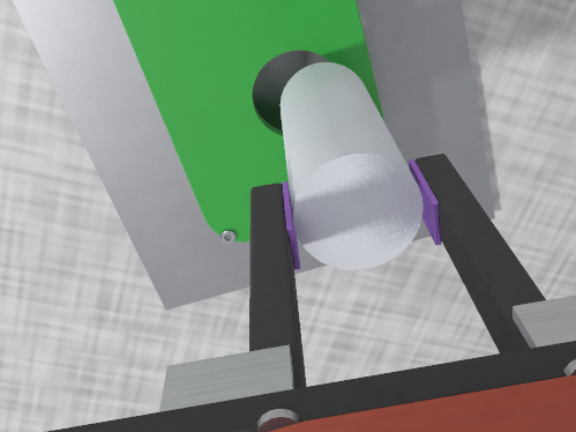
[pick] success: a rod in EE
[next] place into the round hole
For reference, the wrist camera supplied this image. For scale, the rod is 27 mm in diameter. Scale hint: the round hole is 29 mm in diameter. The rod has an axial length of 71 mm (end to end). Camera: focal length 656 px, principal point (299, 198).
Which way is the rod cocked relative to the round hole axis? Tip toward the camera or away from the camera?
away
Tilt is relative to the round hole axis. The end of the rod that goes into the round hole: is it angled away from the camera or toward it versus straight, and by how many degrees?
Away from the camera, 3°
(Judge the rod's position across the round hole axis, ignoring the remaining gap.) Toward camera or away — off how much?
2.5 mm away from the camera.
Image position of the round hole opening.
(298, 95)
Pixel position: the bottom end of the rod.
(324, 106)
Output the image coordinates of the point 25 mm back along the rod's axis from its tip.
(333, 135)
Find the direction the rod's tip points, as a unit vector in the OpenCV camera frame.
[-0.06, -0.44, 0.90]
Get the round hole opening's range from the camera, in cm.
20.8 cm
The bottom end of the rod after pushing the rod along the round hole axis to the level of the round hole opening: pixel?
(321, 97)
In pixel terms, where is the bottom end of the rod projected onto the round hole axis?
(300, 104)
